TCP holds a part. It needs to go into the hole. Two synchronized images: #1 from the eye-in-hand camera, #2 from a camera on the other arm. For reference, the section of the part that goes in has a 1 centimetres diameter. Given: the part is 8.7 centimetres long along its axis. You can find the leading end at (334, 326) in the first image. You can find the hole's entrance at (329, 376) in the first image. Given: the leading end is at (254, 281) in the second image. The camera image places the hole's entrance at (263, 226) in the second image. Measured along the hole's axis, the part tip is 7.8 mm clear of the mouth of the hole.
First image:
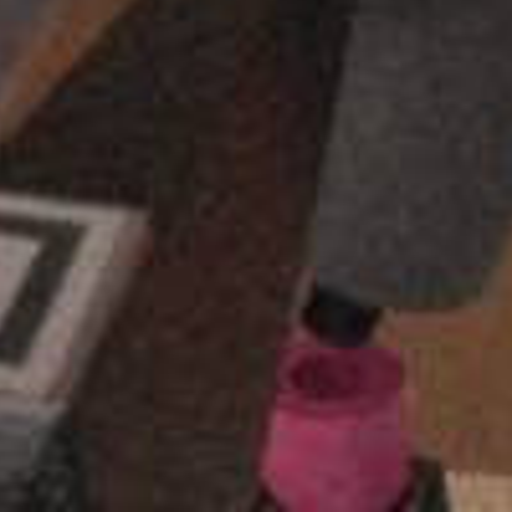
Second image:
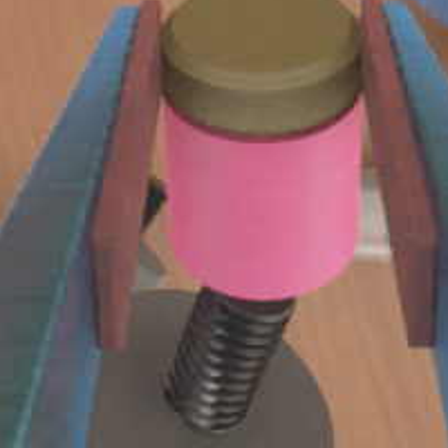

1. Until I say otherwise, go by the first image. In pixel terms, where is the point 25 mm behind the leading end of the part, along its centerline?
(399, 182)
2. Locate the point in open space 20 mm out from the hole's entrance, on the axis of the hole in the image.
(320, 255)
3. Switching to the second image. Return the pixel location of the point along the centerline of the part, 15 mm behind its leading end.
(207, 388)
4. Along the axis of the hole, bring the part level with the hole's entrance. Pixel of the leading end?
(253, 220)
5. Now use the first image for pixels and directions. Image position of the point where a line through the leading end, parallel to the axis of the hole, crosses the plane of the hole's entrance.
(337, 372)
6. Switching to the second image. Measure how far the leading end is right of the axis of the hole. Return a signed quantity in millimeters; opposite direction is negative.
-1.1
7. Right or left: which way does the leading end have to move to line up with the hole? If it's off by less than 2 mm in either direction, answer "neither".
neither
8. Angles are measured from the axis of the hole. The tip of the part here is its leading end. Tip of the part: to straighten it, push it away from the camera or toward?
Toward
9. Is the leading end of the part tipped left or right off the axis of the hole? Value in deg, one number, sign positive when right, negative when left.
21
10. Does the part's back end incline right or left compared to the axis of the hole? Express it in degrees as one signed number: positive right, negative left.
-21
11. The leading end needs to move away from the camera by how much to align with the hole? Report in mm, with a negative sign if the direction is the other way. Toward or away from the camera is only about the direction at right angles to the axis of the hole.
-0.9
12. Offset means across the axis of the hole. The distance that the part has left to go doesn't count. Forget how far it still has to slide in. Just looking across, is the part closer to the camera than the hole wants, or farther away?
farther away
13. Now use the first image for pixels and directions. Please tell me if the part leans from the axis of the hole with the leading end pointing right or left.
Left
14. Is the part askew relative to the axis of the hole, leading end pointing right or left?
Left
